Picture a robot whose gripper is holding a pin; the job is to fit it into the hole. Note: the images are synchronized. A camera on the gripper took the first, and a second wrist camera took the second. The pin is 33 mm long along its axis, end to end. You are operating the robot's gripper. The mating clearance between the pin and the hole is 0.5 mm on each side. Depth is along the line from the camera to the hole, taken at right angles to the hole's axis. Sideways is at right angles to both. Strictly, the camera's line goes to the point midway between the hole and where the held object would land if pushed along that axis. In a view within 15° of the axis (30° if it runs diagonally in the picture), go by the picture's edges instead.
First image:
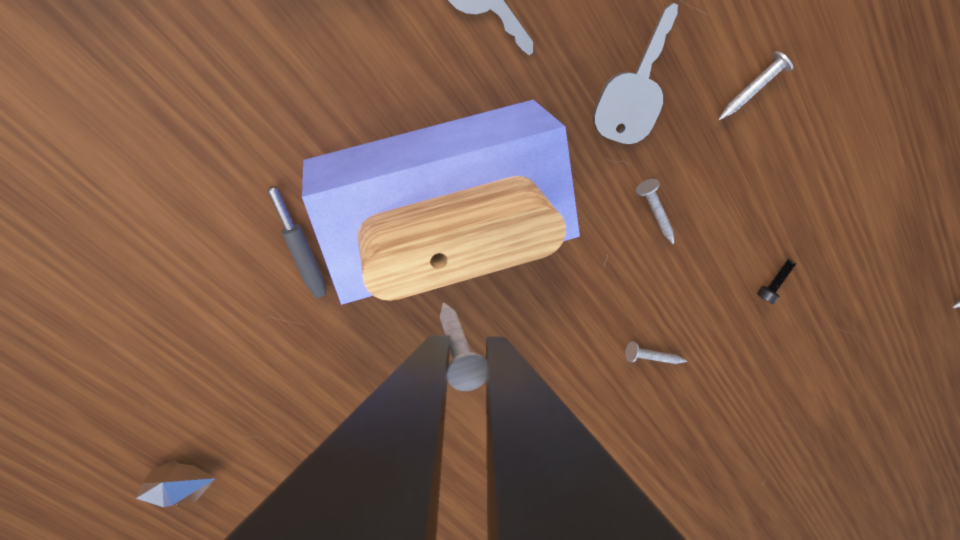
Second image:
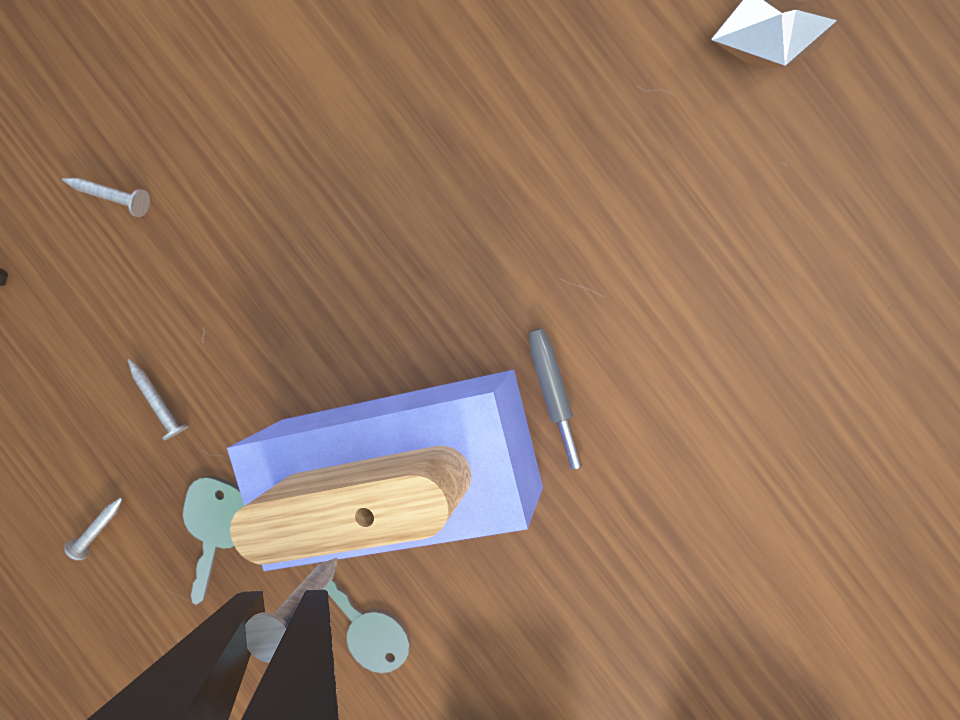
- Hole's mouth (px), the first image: [438, 261]
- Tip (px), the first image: [443, 303]
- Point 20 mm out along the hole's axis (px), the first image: [450, 293]
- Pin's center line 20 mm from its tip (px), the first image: [457, 342]
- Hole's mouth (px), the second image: [364, 517]
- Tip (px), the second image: [336, 558]
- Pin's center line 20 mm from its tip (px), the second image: [298, 603]
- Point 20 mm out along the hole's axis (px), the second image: [334, 548]
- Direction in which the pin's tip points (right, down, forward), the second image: [0.21, -0.20, 0.96]
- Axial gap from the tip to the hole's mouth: 25.4 mm
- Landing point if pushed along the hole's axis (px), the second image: [374, 518]
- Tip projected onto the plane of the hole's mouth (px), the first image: [429, 261]
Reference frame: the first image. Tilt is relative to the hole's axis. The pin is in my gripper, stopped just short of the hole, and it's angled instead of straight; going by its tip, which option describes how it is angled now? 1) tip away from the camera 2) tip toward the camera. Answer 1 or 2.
1
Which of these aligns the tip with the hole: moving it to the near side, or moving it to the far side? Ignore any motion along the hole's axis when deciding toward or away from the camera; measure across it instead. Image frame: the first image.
Far side
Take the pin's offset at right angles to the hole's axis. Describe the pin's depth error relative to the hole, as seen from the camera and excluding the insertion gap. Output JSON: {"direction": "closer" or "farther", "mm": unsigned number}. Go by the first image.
{"direction": "closer", "mm": 0.9}
